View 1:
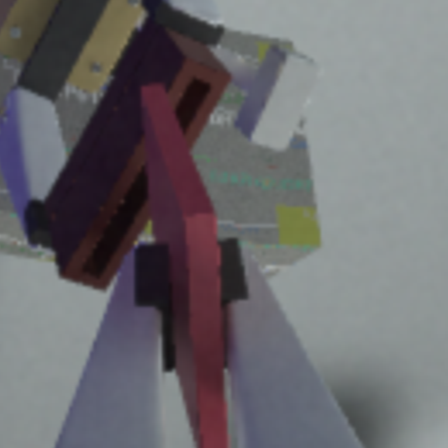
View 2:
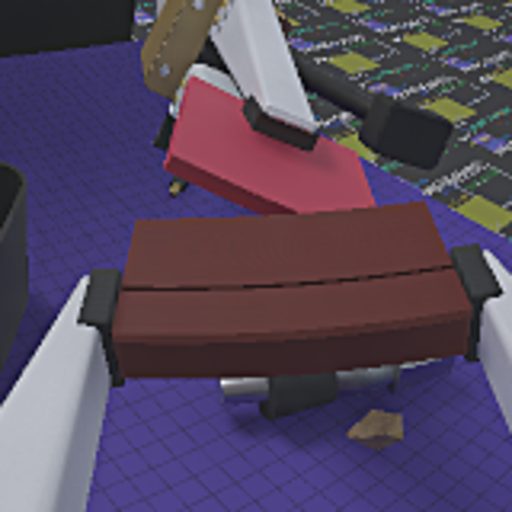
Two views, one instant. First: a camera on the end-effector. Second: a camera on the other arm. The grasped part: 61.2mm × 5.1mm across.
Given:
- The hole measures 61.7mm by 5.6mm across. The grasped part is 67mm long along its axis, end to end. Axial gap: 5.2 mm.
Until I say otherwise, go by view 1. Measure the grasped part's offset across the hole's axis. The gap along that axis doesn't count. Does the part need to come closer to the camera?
Yes.

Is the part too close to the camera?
No.

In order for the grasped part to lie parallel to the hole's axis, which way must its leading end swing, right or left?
Left

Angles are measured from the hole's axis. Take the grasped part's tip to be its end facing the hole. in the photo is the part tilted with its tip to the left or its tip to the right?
right

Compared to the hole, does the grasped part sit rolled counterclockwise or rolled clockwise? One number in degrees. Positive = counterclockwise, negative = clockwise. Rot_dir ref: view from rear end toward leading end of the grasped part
+31

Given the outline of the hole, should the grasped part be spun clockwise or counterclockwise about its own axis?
Clockwise
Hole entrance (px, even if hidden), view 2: [282, 235]
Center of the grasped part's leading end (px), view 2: [279, 213]
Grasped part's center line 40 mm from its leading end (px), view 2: [274, 152]
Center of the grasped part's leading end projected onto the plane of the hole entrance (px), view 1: [155, 188]

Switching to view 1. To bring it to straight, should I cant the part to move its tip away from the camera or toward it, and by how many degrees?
Tip toward the camera, 4°

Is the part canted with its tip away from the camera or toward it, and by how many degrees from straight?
Tip away from the camera, 4°
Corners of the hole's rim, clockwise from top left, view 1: [192, 76], [212, 84], [99, 278], [79, 272]
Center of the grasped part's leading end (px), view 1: [159, 198]
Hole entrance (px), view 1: [144, 183]
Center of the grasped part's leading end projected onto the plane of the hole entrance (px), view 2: [280, 224]
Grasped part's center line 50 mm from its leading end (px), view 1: [193, 309]

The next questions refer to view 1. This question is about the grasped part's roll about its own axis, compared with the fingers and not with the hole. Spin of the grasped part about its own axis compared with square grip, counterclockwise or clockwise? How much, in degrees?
Counterclockwise, 1°
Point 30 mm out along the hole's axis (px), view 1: [171, 245]

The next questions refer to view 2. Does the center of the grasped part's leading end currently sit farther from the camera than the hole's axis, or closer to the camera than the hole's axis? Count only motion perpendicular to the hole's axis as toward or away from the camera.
Closer

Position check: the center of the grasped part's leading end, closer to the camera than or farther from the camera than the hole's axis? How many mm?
Closer, 3.3 mm
